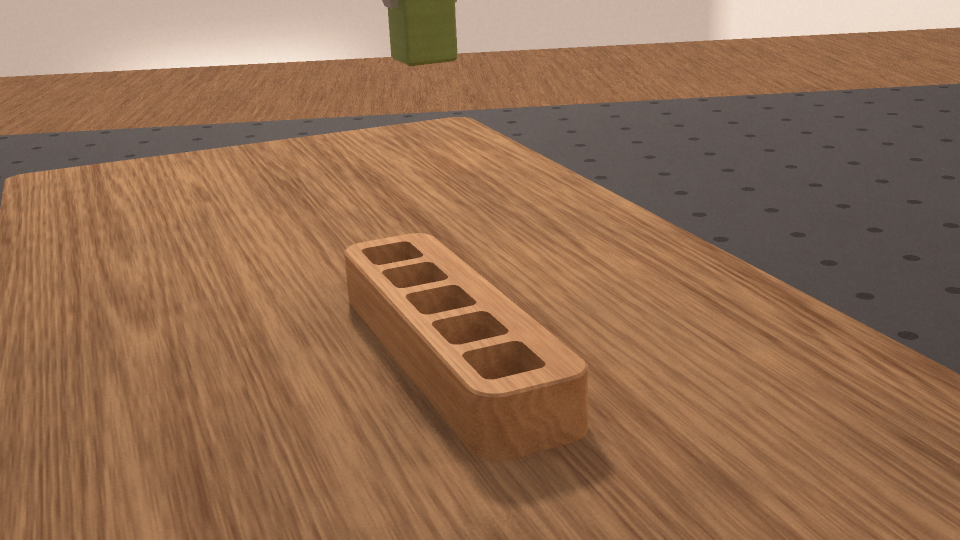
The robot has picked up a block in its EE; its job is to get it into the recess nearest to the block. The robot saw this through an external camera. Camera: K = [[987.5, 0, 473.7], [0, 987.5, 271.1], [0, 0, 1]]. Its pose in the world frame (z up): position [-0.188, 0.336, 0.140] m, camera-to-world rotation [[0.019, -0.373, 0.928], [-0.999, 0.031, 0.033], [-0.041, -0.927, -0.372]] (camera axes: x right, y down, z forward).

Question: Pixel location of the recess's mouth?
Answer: (440, 299)

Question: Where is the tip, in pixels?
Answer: (424, 60)

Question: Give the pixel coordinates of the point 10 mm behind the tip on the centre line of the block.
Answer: (422, 24)

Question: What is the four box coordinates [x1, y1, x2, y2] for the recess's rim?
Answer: [402, 283, 479, 315]

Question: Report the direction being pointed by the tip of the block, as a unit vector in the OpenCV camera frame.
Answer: [0.04, 0.93, 0.37]

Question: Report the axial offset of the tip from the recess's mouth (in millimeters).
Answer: 73

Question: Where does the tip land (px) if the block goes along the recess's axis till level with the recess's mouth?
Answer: (438, 297)

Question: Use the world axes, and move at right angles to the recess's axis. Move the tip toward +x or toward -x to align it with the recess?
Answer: -x

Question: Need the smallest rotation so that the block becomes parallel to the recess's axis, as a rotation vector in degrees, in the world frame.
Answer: [0, 0, 0]

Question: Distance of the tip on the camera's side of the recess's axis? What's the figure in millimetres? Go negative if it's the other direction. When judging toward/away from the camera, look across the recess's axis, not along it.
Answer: -1

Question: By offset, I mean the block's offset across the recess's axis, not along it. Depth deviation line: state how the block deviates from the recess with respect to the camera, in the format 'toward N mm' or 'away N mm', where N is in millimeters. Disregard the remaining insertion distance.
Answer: away 1 mm

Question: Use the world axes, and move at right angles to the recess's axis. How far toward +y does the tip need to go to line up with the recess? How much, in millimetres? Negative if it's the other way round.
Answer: -1

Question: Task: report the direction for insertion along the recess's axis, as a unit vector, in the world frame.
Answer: [0.00, 0.00, -1.00]

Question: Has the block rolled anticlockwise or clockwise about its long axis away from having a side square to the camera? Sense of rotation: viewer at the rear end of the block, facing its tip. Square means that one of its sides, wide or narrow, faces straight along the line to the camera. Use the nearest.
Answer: anticlockwise

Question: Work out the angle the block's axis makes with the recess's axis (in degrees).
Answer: 0.1

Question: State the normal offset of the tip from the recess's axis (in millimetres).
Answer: 1
